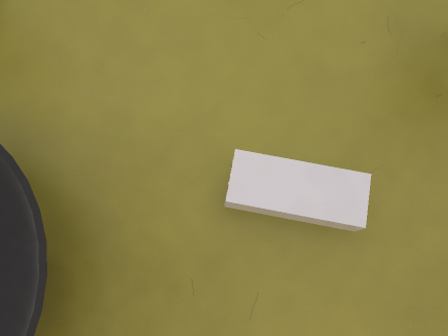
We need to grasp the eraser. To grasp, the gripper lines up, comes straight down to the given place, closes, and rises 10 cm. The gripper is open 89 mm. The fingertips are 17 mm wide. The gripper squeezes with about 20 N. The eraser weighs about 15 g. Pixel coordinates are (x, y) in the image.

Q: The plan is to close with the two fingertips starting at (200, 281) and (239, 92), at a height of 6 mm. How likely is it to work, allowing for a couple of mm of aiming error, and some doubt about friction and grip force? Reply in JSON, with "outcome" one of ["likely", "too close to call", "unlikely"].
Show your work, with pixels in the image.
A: Way in: clear.
The fingers overlap it by 7 mm from their tips.
Width at the pads: 23 mm
Once gripped, the pads press on it head-on.
Weight: about 15 g
Center of mass: (295, 190), 28 mm horizontally from the middle of where it's gripped
The pads can hold that.
Answer: {"outcome": "likely"}
